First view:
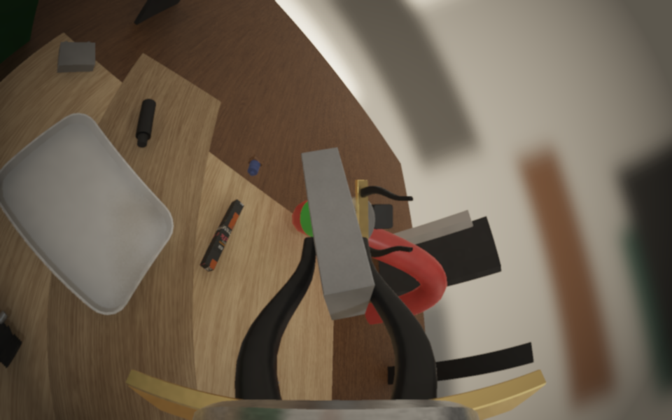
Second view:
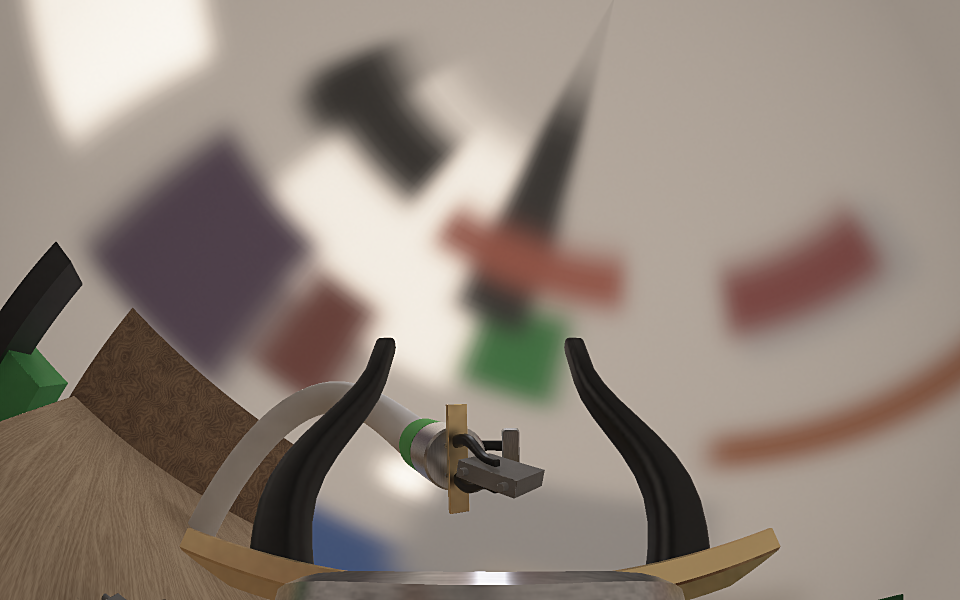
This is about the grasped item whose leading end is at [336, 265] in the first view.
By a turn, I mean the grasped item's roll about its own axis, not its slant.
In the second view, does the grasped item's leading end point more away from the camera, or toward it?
toward
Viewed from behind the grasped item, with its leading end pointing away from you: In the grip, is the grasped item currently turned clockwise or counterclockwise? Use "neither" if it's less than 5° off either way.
counterclockwise
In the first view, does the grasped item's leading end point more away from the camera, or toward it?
away
